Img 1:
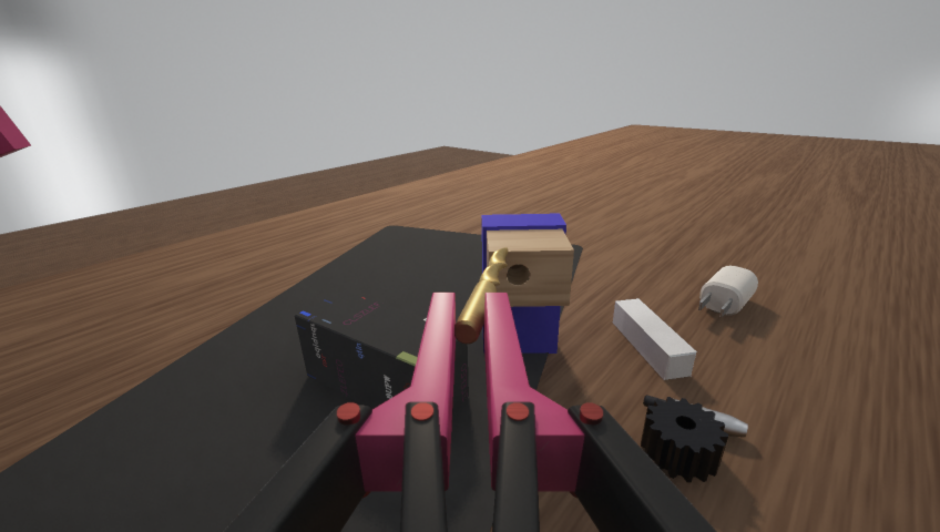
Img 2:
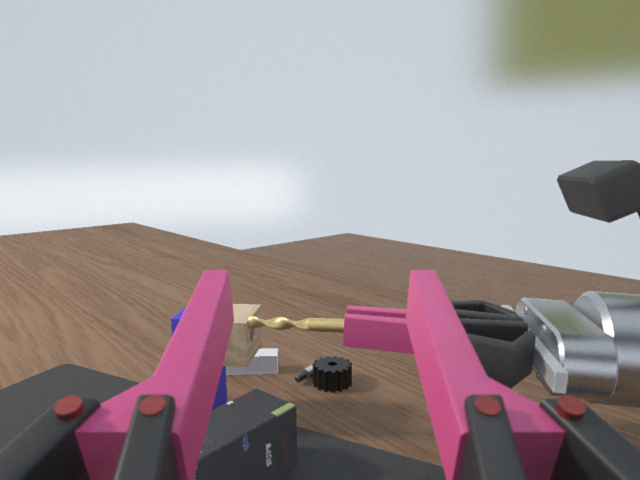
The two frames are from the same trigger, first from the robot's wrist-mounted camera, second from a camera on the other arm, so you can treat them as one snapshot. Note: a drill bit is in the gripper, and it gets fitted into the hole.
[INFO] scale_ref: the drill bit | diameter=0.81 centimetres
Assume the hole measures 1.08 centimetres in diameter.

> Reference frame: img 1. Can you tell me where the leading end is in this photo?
(502, 254)
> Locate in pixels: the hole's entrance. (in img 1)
(518, 275)
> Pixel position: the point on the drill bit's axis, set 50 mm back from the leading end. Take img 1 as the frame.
(481, 300)
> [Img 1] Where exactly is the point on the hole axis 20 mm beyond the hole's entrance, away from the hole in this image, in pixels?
(522, 295)
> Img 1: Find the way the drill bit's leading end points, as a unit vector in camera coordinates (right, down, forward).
[0.22, -0.34, 0.91]
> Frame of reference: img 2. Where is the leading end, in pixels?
(249, 322)
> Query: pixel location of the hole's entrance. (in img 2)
(252, 334)
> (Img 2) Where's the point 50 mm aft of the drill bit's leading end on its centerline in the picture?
(323, 325)
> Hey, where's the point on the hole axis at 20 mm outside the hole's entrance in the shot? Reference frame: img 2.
(282, 335)
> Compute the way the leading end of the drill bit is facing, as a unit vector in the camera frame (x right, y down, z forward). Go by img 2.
[-0.94, 0.02, 0.35]
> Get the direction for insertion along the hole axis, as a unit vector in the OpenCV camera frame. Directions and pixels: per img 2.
[-0.99, -0.01, 0.13]
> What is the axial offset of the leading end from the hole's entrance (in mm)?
0.6 mm
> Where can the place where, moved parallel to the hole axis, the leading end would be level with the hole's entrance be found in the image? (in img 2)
(248, 322)
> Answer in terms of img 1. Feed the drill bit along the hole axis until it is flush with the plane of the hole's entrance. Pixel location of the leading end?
(502, 254)
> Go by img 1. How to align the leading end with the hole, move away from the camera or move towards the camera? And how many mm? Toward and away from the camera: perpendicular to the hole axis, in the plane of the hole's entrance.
Away, 12.0 mm
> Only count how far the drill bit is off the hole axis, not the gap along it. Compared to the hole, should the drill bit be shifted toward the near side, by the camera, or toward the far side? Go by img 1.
Toward the far side, 12.0 mm.
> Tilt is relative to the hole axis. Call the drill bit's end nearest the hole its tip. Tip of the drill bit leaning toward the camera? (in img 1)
No
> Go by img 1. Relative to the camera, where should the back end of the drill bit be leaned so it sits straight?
Away from the camera
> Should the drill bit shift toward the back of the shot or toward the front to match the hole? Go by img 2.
Toward the back
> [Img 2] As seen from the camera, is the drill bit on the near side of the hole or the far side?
near
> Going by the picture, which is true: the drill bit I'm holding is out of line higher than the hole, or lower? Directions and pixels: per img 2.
higher
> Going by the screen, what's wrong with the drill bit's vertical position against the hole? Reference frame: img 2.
It's high
